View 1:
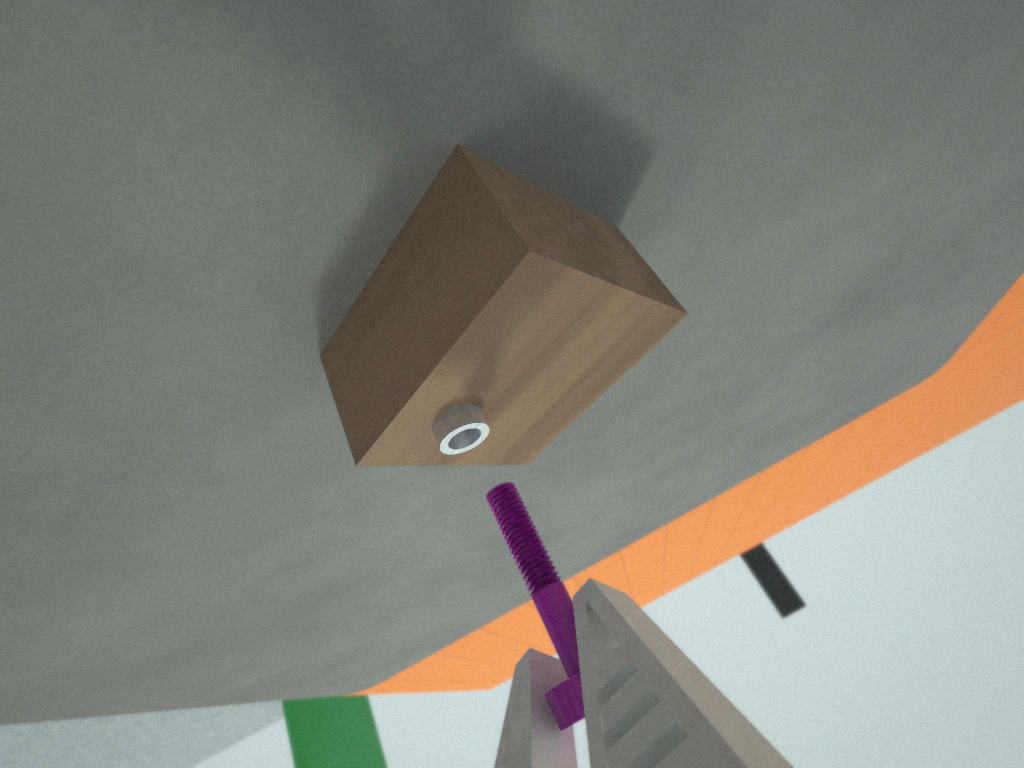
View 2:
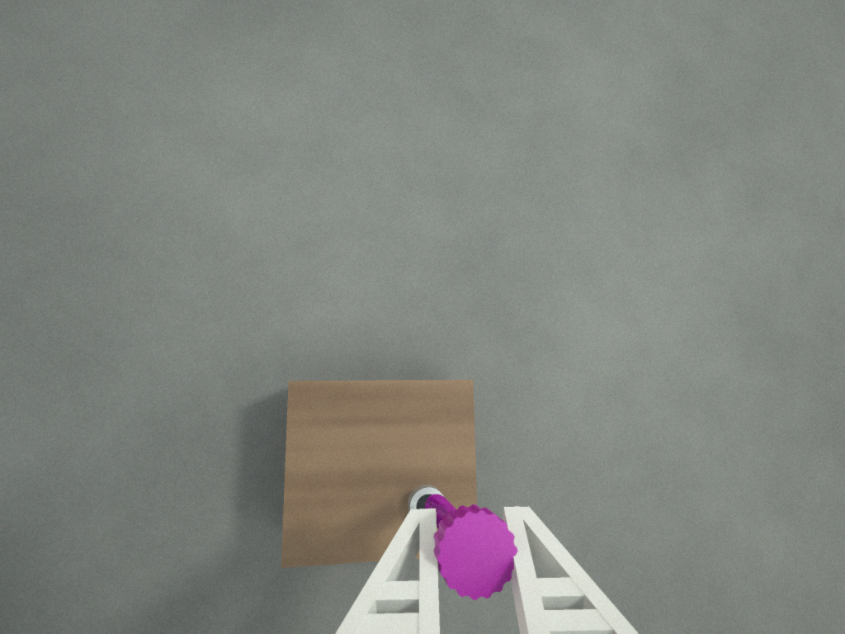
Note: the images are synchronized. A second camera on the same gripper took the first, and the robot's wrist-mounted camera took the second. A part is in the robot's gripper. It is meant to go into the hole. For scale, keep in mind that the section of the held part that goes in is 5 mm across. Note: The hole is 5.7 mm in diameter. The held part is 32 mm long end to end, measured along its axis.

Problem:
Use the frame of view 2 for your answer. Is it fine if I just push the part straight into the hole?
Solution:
No. Move the part 2.3 mm down in the image. Then push it straight in.
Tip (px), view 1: [499, 490]
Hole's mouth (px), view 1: [464, 438]
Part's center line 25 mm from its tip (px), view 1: [577, 653]
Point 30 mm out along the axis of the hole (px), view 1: [549, 622]
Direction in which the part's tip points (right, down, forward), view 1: [-0.42, -0.75, 0.51]
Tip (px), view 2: [436, 505]
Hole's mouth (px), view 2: [428, 506]
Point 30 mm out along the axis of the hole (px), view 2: [460, 547]
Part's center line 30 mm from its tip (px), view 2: [475, 550]
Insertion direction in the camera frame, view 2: [-0.17, 0.18, 0.97]
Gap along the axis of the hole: 9.7 mm
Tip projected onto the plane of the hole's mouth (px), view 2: [427, 496]
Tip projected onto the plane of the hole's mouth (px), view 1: [475, 438]
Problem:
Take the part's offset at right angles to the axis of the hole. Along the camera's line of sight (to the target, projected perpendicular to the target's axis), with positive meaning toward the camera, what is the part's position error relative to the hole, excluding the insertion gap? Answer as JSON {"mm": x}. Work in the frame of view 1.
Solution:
{"mm": -1.6}
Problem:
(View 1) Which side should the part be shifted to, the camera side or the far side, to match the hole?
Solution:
The camera side, 1.6 mm.
